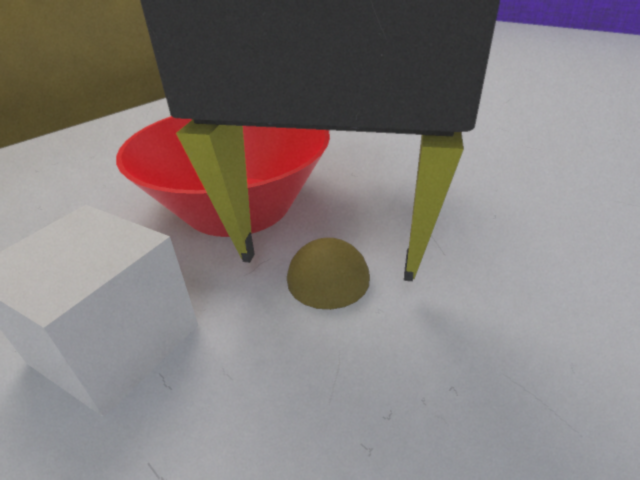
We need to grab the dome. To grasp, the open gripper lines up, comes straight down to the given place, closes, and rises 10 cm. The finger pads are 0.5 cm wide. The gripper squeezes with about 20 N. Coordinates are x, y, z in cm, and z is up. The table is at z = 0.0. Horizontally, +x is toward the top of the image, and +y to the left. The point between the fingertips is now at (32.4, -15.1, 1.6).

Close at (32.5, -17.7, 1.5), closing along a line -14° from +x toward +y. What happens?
The fingers miss it, and close on air.
